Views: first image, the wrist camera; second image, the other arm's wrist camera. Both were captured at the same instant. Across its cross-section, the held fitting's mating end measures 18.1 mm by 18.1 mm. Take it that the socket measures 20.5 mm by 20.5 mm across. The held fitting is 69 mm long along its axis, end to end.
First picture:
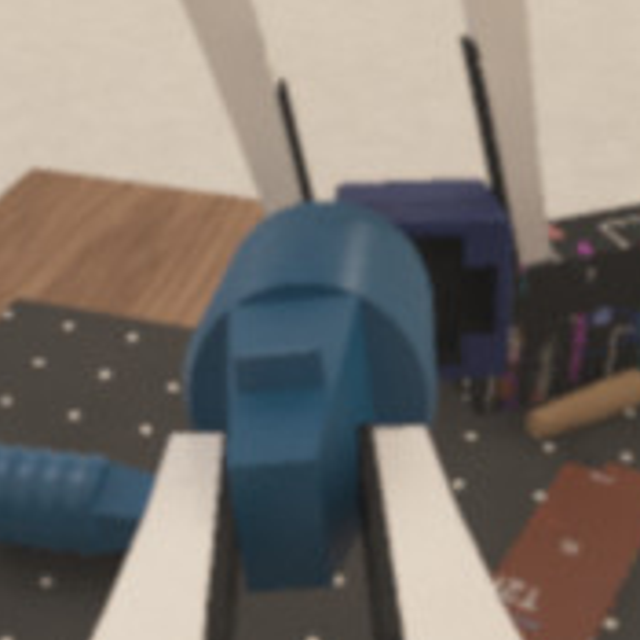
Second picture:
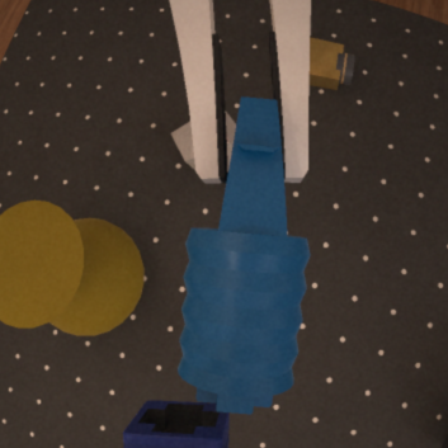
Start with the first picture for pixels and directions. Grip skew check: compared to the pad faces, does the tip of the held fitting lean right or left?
right
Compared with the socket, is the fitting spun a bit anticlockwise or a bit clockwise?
anticlockwise
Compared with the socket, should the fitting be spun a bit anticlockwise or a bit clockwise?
clockwise
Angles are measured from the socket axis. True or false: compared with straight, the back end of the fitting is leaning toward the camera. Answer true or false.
true
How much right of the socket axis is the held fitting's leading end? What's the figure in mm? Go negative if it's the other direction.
-13.4
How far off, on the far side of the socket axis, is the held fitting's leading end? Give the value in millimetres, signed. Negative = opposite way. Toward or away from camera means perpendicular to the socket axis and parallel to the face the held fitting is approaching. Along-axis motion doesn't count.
-7.9
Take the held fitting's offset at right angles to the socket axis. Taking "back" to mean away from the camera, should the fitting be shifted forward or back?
back
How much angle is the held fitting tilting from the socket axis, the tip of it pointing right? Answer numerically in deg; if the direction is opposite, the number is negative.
5
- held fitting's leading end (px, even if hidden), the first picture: (329, 292)
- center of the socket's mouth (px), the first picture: (427, 302)
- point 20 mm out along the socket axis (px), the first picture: (444, 356)
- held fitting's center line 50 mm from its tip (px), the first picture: (299, 438)
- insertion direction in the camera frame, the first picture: [0.04, -0.22, 0.97]
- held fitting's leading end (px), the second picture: (233, 398)
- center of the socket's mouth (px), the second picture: (179, 417)
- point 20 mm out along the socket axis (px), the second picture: (177, 344)
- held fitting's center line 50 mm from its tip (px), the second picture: (252, 188)
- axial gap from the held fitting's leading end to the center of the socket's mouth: 8.0 mm
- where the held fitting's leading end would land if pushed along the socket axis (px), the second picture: (232, 427)
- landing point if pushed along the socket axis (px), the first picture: (327, 273)
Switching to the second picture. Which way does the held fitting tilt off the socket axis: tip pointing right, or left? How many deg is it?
left, 5°
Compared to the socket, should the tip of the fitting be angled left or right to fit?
Right.
